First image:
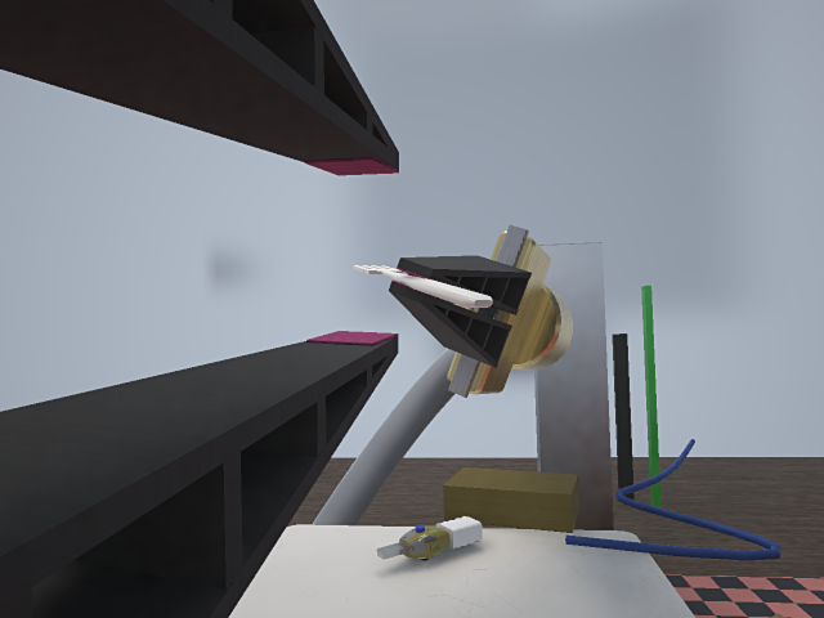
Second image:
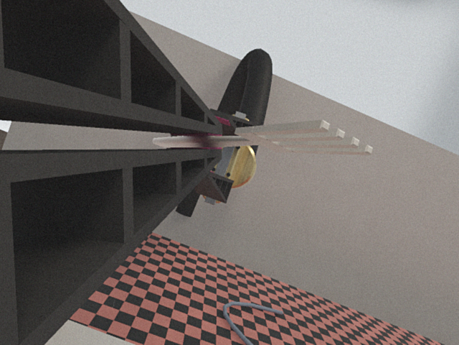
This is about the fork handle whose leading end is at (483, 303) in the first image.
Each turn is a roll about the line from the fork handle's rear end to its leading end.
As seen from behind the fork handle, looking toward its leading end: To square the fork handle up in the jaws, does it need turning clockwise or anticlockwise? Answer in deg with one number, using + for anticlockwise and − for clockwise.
19.2
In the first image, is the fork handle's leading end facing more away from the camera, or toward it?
toward
